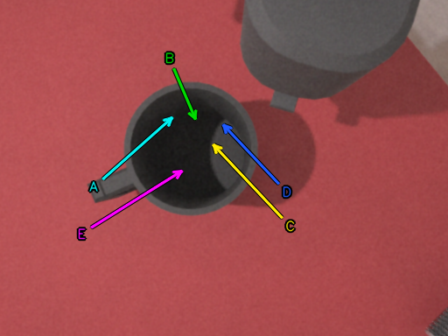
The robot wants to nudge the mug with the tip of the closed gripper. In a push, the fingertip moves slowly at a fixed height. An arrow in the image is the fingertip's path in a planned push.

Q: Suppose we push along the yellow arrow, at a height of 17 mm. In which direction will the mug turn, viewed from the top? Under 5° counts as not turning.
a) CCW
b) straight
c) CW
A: a
